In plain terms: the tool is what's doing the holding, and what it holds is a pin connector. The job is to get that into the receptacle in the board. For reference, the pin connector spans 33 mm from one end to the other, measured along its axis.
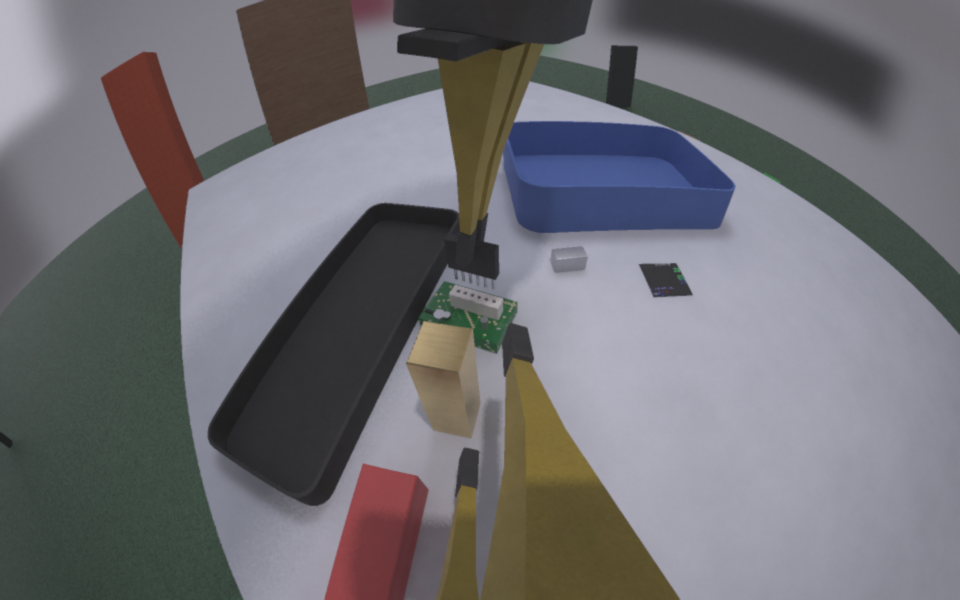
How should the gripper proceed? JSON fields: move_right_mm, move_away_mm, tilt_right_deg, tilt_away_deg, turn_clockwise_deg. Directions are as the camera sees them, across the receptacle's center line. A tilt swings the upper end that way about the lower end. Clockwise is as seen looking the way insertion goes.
{"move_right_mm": 0.0, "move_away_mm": -0.2, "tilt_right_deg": 0, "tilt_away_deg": 0, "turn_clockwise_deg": 0}

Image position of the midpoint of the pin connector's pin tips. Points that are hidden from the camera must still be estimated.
(474, 283)

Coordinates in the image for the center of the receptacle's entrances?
(475, 296)

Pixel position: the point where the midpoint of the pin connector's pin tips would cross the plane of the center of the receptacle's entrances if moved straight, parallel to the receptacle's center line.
(475, 295)
